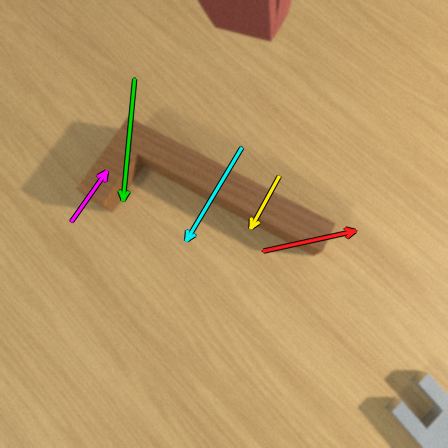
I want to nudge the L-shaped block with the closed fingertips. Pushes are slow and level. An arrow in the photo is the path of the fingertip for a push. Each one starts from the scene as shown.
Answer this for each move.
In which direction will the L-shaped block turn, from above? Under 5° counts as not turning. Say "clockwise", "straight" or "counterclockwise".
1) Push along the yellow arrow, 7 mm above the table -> clockwise
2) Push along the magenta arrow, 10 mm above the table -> clockwise
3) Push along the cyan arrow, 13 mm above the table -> clockwise
